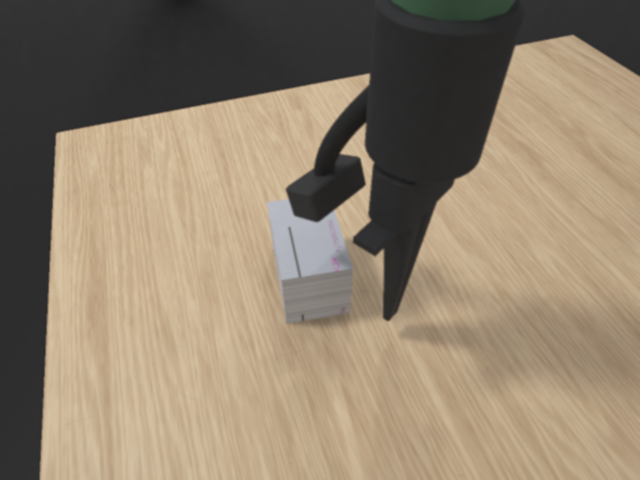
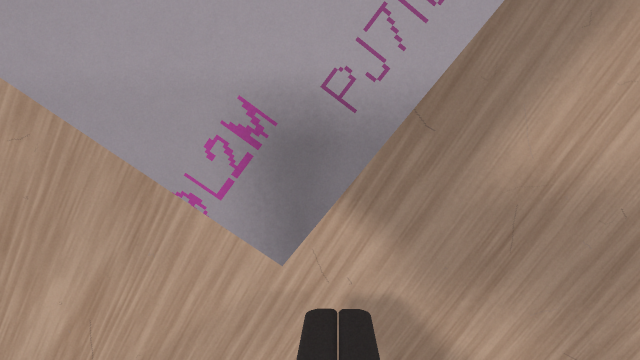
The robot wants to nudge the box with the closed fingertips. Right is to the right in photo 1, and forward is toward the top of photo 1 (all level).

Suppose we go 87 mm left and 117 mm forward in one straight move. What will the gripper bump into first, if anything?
The box
